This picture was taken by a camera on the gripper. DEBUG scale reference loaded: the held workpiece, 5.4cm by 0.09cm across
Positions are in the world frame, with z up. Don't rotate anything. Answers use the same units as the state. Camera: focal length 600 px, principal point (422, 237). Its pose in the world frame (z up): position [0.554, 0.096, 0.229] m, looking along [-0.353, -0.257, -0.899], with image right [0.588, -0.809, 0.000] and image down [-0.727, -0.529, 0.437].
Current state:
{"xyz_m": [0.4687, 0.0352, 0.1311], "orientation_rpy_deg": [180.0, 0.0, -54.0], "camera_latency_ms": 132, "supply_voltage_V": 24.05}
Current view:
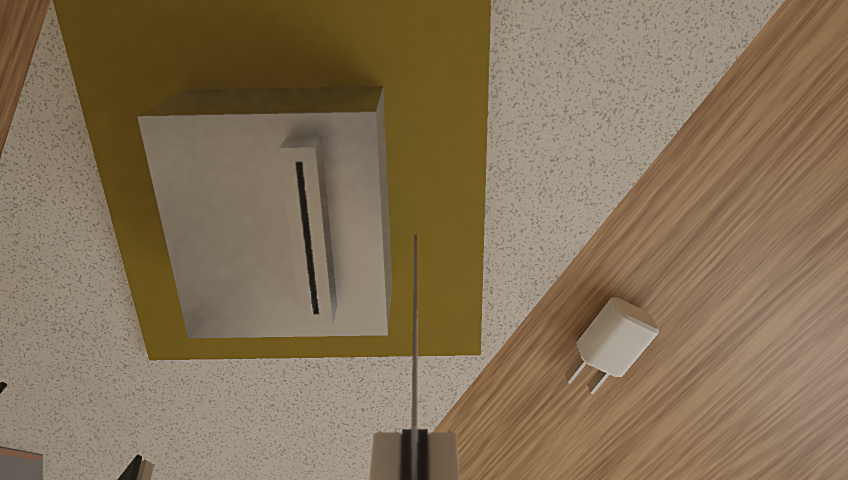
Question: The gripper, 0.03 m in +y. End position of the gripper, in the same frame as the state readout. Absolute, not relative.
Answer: [0.4687, 0.0652, 0.1311]

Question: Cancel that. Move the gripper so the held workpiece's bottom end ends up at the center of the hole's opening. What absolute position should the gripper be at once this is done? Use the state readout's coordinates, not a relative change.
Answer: [0.4646, 0.0757, 0.1238]
